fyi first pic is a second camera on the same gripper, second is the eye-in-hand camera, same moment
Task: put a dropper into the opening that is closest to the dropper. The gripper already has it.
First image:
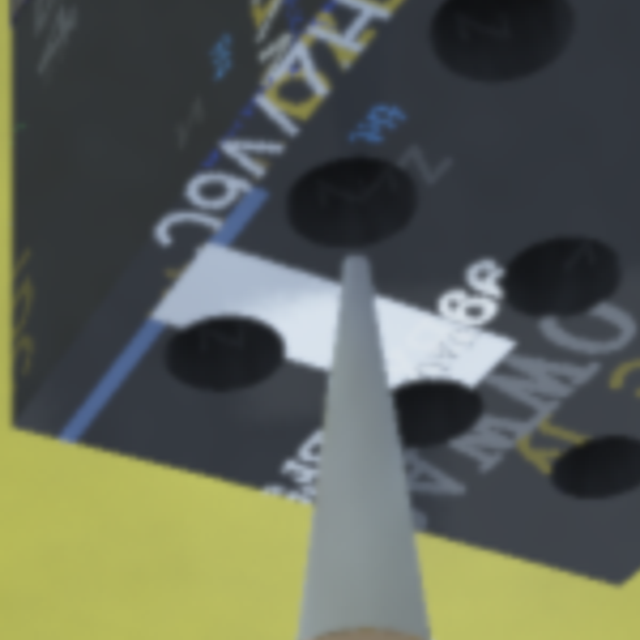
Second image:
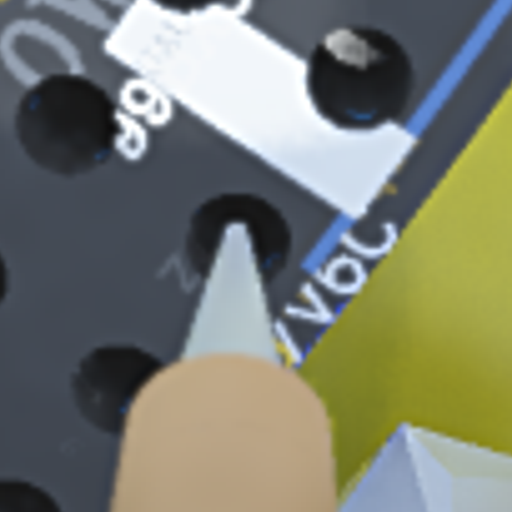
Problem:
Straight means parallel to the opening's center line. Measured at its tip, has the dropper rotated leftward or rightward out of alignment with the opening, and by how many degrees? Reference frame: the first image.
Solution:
Rightward, 5°
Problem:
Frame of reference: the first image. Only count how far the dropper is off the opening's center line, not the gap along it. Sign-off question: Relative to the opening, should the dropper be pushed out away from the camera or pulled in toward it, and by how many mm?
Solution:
In toward the camera, 2.2 mm
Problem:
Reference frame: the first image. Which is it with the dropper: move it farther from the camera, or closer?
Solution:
Move it closer to the camera, 2.2 mm.
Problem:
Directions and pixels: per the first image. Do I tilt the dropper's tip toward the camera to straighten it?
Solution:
Yes.
